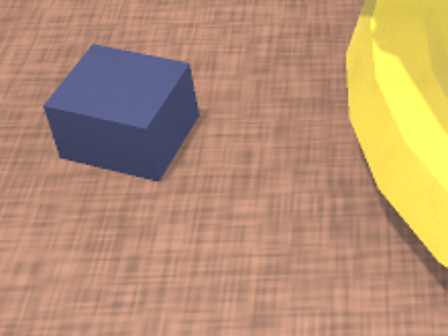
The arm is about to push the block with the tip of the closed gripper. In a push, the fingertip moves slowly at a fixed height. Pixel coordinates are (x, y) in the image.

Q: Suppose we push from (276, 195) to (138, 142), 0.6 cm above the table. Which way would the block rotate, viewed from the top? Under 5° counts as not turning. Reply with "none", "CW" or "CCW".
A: CW
